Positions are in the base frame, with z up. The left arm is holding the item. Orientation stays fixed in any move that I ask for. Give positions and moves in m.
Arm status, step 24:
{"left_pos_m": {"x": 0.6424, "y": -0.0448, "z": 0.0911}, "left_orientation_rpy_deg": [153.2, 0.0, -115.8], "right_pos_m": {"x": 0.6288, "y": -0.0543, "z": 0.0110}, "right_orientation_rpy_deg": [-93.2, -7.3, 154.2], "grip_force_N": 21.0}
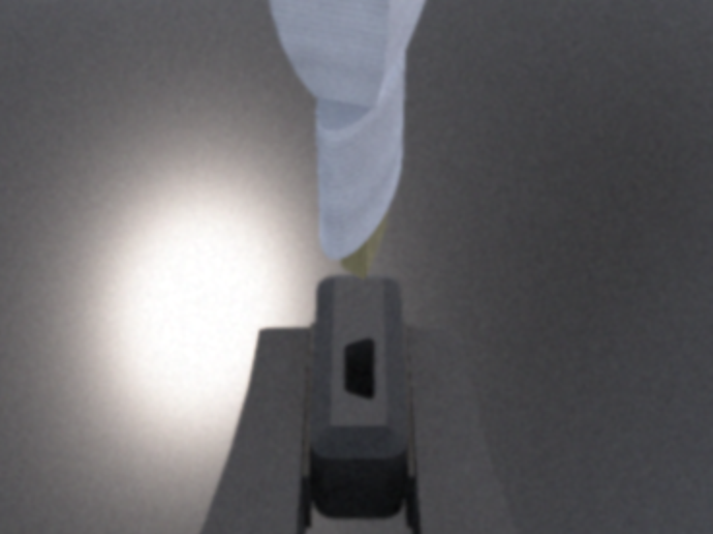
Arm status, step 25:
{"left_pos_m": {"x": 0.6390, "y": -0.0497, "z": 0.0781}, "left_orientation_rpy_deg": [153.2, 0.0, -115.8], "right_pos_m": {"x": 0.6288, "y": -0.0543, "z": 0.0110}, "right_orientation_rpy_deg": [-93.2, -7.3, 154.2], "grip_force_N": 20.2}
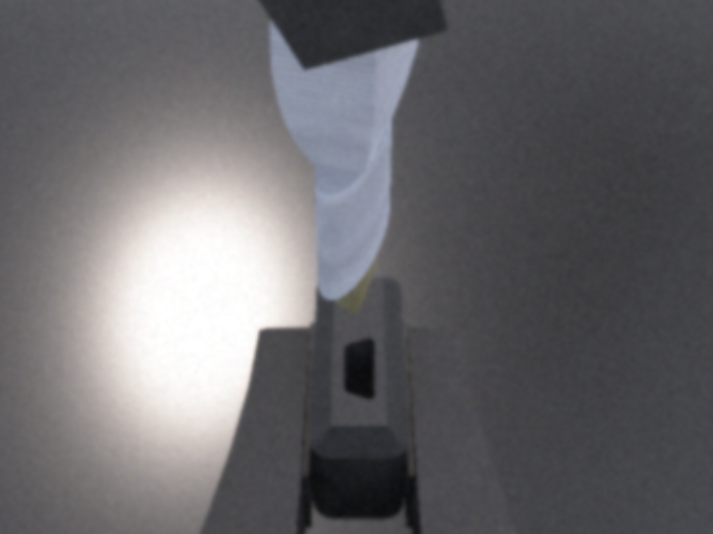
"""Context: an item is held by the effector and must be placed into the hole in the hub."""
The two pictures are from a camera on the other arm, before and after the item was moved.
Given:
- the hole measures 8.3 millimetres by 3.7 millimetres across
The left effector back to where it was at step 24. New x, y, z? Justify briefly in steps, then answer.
Now at {"x": 0.6390, "y": -0.0497, "z": 0.0781}
Move by {"x": 0.0034, "y": 0.0049, "z": 0.0130}
x: 0.6390 + 0.0034 = 0.6424
y: -0.0497 + 0.0049 = -0.0448
z: 0.0781 + 0.0130 = 0.0911
So: {"x": 0.6424, "y": -0.0448, "z": 0.0911}
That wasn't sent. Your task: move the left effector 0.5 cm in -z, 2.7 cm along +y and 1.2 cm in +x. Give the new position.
{"x": 0.6510, "y": -0.0227, "z": 0.0731}
